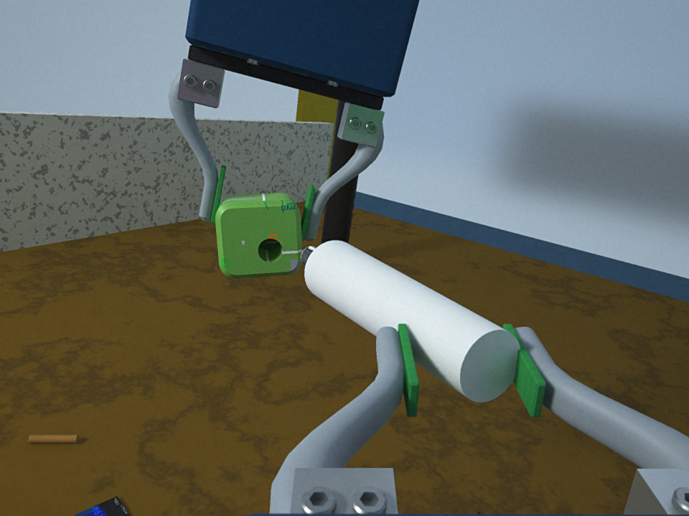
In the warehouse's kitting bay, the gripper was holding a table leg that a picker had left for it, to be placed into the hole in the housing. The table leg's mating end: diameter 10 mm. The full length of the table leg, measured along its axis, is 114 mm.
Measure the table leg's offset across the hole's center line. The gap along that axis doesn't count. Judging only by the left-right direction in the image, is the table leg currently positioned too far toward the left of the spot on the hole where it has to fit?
No
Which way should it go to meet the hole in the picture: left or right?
Left
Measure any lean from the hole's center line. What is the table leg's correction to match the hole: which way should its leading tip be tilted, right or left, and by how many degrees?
Right, 16 degrees
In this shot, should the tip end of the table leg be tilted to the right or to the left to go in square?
It should be tilted to the right.
